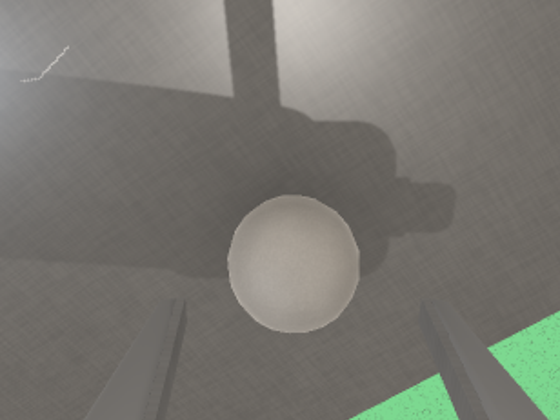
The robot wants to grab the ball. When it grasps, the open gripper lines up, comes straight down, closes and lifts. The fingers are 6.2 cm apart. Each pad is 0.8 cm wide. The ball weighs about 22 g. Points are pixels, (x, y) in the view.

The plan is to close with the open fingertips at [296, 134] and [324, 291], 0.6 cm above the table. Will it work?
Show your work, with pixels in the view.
Way in: clear.
The fingers overlap it by 3.5 cm from their tips.
Width at the pads: 4.0 cm
Once gripped, the pads press on it about 10° from head-on.
Weight: about 22 g
Center of mass: [293, 261], 0.8 cm horizontally from the middle of where it's gripped
The pads can hold that.
Answer: Yes.
